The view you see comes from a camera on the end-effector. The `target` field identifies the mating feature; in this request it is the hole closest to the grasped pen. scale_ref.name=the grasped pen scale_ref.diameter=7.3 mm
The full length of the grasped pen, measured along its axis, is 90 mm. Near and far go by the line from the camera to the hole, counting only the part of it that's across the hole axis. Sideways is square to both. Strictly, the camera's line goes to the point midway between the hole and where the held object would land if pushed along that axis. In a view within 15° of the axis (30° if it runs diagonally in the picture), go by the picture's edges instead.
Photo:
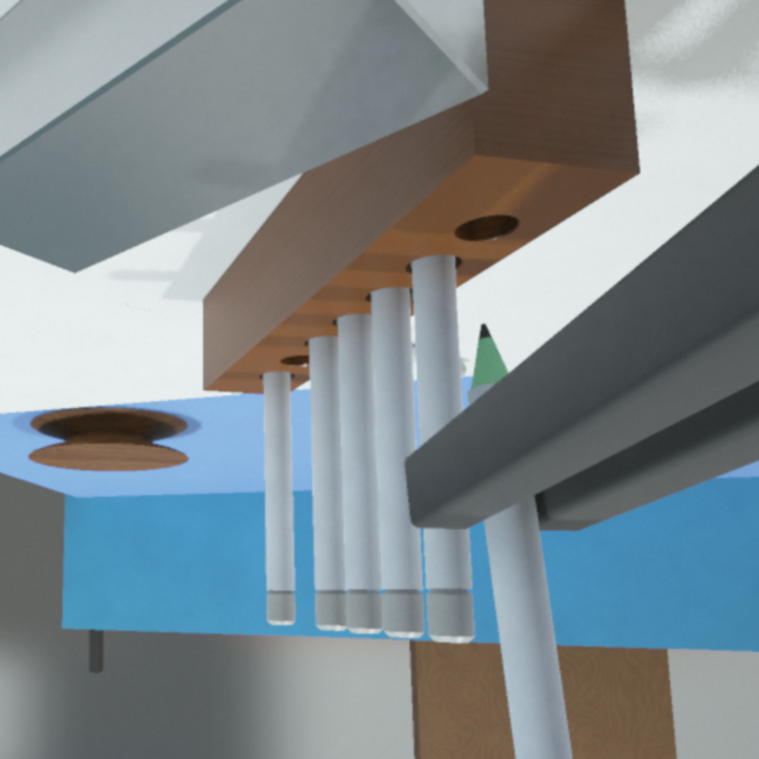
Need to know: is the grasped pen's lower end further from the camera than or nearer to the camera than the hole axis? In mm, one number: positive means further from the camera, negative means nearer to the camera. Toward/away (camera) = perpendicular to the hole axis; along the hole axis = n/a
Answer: -2.5

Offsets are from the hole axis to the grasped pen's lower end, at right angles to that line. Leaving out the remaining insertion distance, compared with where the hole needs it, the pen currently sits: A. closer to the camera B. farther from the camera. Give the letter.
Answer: A

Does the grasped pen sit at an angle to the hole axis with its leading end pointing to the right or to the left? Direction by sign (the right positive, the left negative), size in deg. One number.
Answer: -4

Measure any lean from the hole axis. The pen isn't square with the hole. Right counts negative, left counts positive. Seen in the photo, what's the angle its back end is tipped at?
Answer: -4°

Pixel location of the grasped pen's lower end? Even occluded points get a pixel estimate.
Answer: [483, 323]

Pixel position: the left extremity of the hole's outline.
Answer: [454, 235]

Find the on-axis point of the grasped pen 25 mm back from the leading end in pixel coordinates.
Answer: [504, 477]

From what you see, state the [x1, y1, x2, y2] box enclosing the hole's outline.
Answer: [454, 215, 518, 242]

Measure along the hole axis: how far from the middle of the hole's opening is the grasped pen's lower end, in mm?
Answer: 17.0 mm

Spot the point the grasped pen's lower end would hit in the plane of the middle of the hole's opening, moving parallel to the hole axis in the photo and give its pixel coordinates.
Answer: [477, 224]

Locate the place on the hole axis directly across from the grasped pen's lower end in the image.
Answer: [491, 327]
